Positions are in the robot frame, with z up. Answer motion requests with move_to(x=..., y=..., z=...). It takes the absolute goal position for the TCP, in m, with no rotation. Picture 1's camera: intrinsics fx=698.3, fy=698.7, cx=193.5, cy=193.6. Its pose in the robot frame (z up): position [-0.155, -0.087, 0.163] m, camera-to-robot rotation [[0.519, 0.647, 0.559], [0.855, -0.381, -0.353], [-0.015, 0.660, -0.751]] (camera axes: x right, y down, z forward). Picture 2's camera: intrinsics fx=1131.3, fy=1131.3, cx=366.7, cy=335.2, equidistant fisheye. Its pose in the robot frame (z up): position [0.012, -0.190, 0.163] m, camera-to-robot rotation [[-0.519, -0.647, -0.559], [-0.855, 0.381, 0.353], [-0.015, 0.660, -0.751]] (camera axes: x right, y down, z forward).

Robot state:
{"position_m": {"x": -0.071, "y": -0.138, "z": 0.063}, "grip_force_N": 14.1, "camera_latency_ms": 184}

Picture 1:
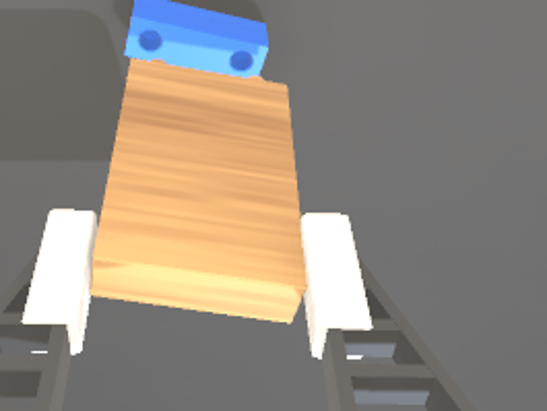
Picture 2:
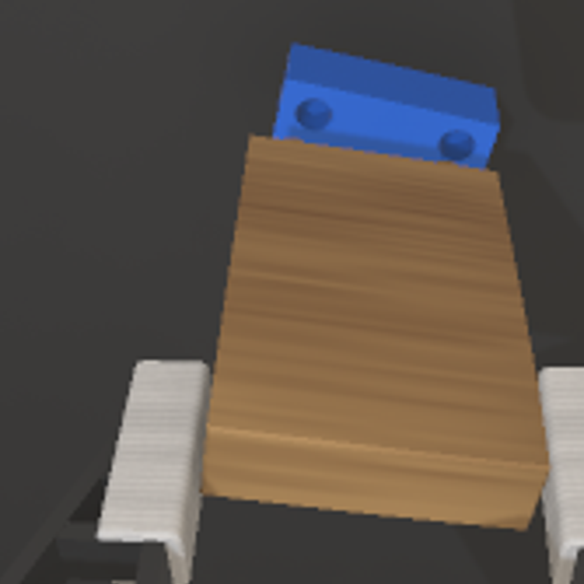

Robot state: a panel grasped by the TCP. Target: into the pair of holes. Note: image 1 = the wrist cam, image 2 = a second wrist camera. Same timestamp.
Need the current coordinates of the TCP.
{"x": -0.071, "y": -0.138, "z": 0.063}
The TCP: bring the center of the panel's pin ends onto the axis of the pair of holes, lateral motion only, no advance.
move_to(x=-0.073, y=-0.140, z=0.063)
